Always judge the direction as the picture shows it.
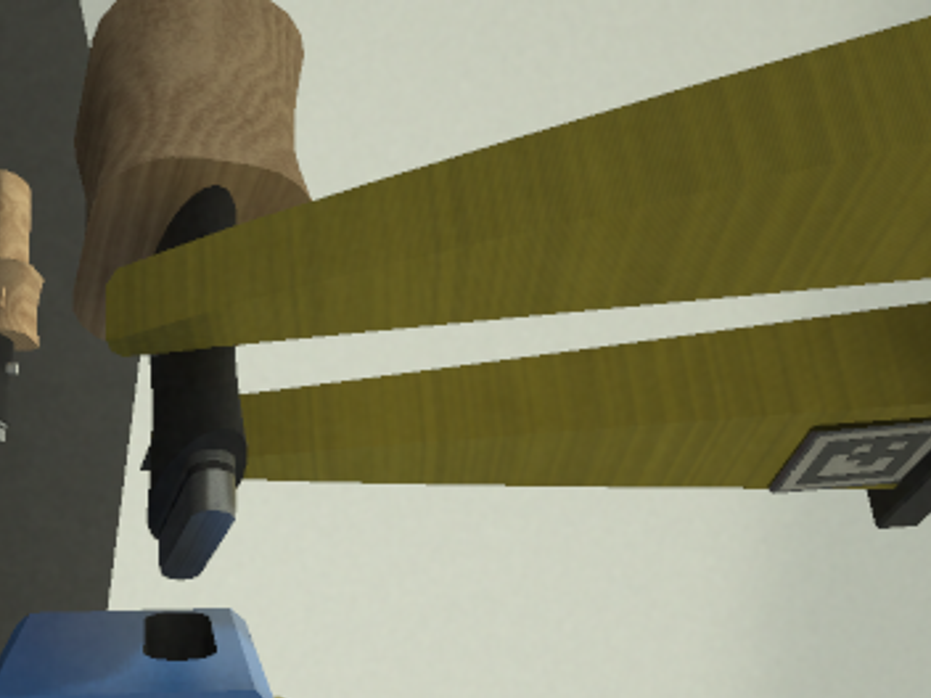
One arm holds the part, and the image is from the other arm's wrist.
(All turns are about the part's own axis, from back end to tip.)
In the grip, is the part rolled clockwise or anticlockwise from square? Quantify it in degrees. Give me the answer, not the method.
23° clockwise
